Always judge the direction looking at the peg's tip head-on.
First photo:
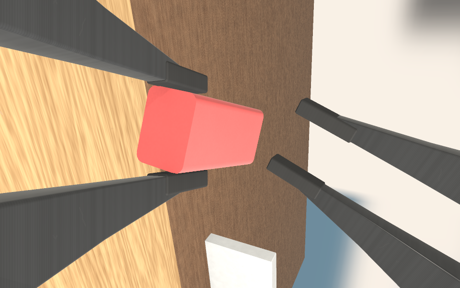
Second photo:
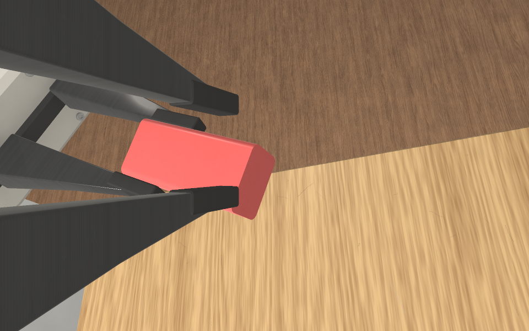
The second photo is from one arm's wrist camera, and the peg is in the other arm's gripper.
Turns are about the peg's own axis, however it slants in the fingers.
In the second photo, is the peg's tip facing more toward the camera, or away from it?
Toward

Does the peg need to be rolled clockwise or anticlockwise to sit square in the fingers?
Clockwise
